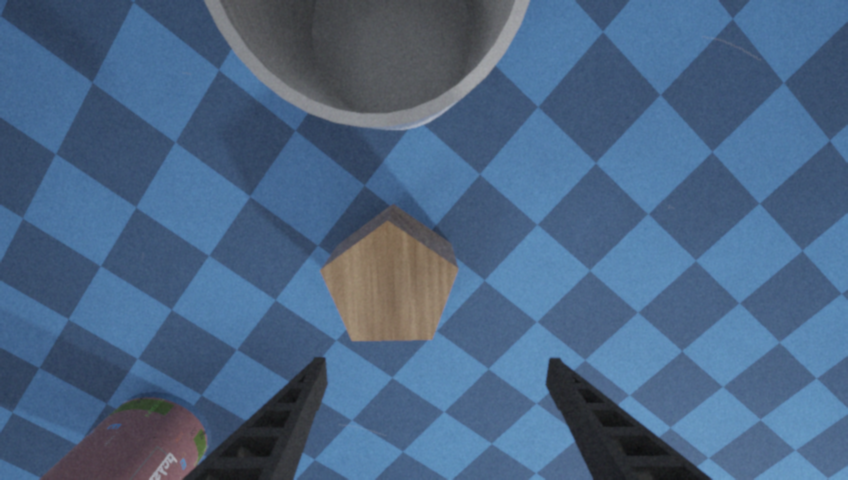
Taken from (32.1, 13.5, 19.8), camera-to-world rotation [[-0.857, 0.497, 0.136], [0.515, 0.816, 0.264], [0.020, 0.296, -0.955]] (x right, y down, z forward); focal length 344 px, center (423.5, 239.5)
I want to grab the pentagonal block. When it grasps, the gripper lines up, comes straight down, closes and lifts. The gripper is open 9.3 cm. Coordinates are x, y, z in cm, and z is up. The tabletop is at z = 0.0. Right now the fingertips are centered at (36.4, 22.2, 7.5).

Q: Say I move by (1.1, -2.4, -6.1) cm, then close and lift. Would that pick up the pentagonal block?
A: Yes

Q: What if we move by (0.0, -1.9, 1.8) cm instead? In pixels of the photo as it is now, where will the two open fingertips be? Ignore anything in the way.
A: (282, 365) and (542, 366)

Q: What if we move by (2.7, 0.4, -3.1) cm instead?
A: (303, 359) and (481, 360)

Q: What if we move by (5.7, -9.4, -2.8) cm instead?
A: (116, 236) and (325, 238)

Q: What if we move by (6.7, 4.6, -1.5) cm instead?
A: (282, 472) and (459, 471)

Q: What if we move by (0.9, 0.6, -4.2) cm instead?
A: (339, 334) and (509, 335)

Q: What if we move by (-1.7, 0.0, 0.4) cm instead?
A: (359, 358) and (587, 358)

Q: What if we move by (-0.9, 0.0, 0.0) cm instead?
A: (344, 361) and (565, 362)
